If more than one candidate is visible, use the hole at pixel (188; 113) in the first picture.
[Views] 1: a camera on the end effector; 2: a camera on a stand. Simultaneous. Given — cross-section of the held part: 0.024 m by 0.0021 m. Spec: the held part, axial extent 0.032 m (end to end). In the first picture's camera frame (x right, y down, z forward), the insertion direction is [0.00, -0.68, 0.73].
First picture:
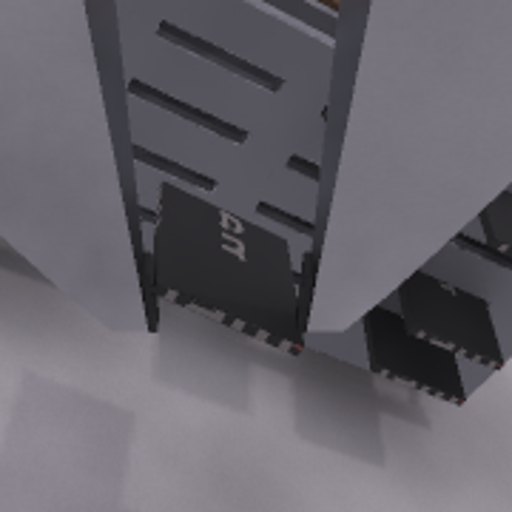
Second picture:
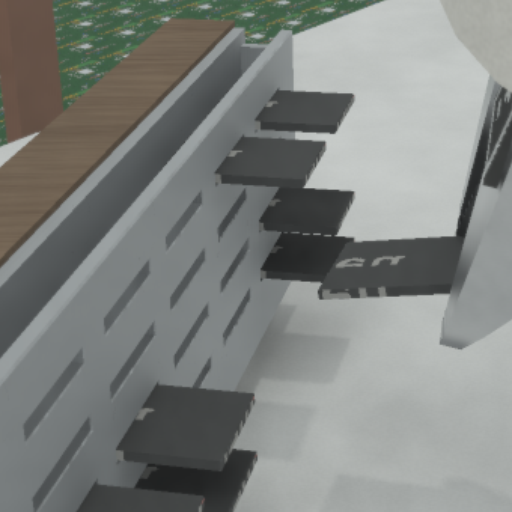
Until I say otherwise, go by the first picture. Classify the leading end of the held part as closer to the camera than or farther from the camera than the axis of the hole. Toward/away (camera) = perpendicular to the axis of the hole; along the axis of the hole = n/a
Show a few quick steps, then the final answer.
The first picture: leading end at (223, 215), hole at (188, 113)
The second picture: leading end at (333, 270), hole at (188, 278)
Let g be the gap along the axis, d the offset away from the first picture's camera, and s the offset to the right in the first picture
s ≈ 6.8 mm
In the first picture it looks 16.6 mm out along the axis: 0.52 g + 0.85 d - 0.03 s = 16.6
In the second picture it looks 29.1 mm out along the axis: 0.96 g + 0.22 d + 0.17 s = 29.1
Solving: g = 28.6 mm, d = 2.3 mm
Answer: farther

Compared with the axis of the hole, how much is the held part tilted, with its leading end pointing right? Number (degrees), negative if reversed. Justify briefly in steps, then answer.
Leading end at (223, 215)
30 mm back along its center line: (228, 312)
If it were straight, that would be at (222, 339)
The difference has a component of 4.5 px right
At about 6.87 px/mm, that's 4.5 / 6.87 = 0.7 mm
Its back end leans asin(0.7 / 30) = 1° that way, so its leading end points left
Answer: -1

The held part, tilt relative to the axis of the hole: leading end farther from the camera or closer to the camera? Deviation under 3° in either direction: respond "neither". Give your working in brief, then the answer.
If it were straight, the held part would be seen about 37° from end-on
It's seen about 28° from end-on
Its back end leans 37 - 28 = 9° closer to the camera, so its leading end points farther from the camera
Answer: farther

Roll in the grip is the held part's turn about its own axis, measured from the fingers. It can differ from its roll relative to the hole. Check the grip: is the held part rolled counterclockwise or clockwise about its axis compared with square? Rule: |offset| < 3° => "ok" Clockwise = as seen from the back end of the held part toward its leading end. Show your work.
Across its leading end, its midline runs from (160, 185) to (283, 244)
Square in the fingers, that would run from (153, 216) to (293, 214)
So it's rolled about 29° clockwise
Answer: clockwise
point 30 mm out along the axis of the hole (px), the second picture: (332, 289)
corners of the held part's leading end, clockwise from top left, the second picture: (346, 242), (347, 251), (318, 299), (317, 290)
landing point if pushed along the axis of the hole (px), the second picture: (198, 260)
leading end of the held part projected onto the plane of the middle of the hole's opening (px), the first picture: (223, 124)
